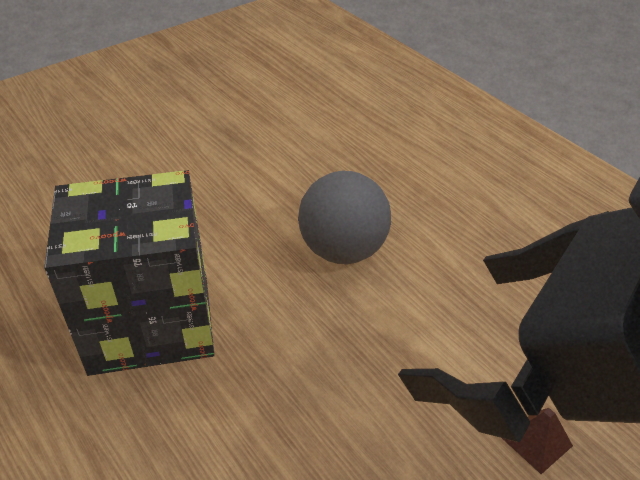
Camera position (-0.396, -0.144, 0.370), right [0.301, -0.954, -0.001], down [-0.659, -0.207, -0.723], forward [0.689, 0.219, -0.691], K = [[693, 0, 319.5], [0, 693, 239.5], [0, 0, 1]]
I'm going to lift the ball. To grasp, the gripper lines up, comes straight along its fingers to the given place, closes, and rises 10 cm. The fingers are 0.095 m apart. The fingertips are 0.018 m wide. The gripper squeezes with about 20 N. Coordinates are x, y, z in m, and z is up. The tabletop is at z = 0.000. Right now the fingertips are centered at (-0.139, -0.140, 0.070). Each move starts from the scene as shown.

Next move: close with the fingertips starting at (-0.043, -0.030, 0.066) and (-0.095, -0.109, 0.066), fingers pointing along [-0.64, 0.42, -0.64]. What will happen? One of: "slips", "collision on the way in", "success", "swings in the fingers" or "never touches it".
collision on the way in

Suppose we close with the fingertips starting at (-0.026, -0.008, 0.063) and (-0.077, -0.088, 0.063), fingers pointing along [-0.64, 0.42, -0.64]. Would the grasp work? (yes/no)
no

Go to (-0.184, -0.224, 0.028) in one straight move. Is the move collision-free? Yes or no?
Yes
